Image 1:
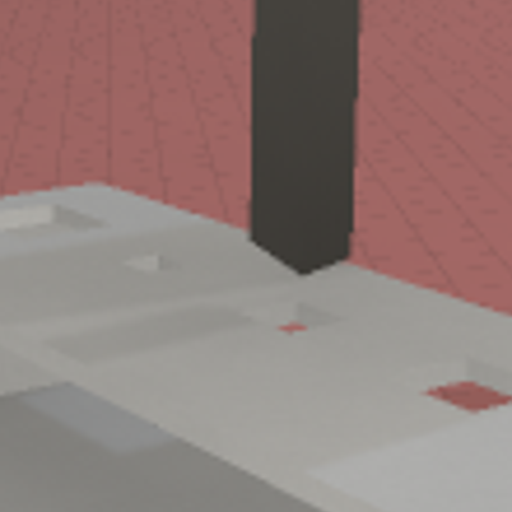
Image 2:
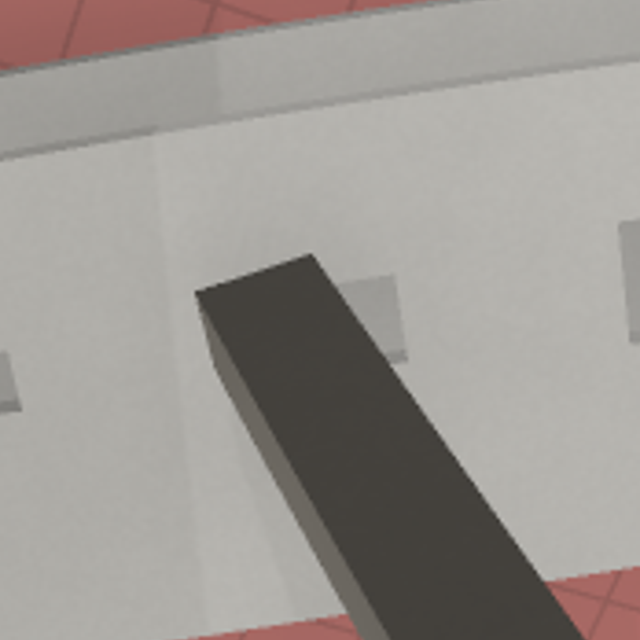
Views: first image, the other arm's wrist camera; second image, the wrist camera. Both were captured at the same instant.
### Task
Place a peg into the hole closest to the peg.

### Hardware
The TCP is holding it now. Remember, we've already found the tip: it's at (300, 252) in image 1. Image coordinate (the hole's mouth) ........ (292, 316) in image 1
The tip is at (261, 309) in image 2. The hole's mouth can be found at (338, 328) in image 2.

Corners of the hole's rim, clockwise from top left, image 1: (237, 312), (296, 300), (349, 320), (289, 332)
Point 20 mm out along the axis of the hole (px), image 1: (288, 132)
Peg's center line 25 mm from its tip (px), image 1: (305, 45)
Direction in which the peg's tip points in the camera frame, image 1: [-0.02, 0.93, 0.37]
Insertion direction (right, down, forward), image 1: [0.02, 1.00, 0.09]
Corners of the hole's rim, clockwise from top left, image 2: (268, 294), (394, 274), (408, 361), (284, 381)
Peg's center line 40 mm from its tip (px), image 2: (442, 601)
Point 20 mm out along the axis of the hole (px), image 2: (347, 439)
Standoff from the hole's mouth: 5.2 mm
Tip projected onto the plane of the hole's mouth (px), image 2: (261, 284)
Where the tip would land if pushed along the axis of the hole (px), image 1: (301, 298)
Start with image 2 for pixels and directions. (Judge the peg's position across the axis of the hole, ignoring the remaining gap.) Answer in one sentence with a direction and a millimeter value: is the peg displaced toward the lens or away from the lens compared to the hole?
It is displaced 4.0 mm toward the lens.
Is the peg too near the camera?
Yes
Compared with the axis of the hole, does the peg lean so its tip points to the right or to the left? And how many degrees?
Left, 16 degrees
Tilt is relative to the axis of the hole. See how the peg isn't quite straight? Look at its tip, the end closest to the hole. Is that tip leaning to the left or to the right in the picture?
Left
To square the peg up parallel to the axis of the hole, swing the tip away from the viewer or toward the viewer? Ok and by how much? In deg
Away, 5 degrees
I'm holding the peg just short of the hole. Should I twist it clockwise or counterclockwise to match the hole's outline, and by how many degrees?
Clockwise, 3 degrees.
